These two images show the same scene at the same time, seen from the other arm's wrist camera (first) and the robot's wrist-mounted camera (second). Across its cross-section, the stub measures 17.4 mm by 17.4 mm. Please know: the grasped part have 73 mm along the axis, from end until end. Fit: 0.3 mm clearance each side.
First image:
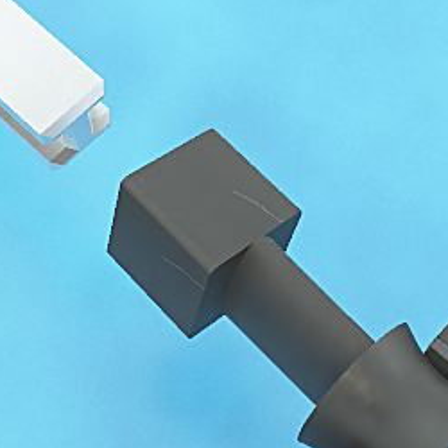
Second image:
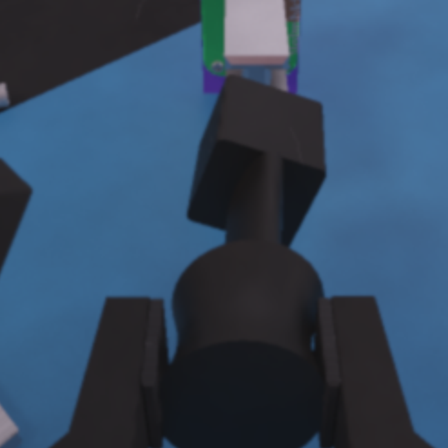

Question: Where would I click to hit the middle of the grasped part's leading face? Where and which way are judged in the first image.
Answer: (159, 190)
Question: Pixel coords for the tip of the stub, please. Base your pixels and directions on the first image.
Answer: (83, 131)
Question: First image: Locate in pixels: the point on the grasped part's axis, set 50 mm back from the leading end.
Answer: (338, 369)
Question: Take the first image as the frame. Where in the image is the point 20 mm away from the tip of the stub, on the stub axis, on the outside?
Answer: (150, 192)
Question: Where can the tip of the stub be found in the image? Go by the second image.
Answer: (256, 85)
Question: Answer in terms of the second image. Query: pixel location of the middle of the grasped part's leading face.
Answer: (259, 126)
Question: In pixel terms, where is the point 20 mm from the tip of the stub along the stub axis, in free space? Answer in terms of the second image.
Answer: (258, 133)
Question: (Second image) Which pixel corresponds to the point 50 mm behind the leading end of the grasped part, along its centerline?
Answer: (247, 289)
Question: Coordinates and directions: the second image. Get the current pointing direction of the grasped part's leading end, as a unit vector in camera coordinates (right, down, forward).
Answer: [0.07, -0.49, 0.87]
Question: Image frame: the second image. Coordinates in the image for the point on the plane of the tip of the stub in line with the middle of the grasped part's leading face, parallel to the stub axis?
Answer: (257, 71)
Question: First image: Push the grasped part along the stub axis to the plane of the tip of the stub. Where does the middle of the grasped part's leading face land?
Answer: (80, 120)
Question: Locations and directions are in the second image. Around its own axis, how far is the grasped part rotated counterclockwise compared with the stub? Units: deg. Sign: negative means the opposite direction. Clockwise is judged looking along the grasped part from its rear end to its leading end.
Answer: -19
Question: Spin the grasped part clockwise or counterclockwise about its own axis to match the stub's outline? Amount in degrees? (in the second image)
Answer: Counterclockwise, 19°
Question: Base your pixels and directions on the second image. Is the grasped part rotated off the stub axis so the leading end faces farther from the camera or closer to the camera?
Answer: Farther
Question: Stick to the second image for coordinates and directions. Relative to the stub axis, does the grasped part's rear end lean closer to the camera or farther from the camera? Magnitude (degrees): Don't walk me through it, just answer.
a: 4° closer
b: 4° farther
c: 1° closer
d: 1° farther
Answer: a
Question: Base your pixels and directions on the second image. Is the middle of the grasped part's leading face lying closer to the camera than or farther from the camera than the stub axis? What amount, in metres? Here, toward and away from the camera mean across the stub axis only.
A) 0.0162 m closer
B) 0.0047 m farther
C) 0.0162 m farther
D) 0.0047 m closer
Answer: D
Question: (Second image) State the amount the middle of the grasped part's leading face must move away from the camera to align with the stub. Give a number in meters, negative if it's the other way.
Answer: 0.0047
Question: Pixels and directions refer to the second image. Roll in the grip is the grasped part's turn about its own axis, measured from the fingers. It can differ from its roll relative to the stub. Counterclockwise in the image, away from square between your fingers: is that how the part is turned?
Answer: No
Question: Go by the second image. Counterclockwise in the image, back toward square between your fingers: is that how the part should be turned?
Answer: Yes
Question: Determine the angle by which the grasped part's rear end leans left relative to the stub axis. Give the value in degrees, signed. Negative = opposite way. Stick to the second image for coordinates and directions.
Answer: 4
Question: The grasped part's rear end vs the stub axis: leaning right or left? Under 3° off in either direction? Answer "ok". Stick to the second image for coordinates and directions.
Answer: Left
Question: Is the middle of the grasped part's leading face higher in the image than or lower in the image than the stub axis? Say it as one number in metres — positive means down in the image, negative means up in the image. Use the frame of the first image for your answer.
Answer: -0.0014
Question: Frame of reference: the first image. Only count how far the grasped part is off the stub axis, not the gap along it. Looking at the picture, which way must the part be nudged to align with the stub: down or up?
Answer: Down
